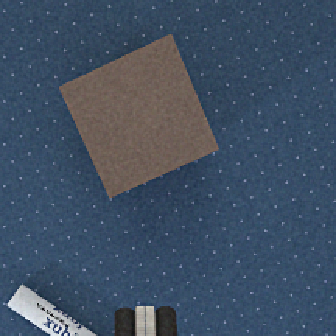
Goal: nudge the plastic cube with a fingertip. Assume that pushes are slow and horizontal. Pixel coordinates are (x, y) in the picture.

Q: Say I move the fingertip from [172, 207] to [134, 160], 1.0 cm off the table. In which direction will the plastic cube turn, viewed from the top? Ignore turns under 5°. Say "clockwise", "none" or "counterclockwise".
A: clockwise
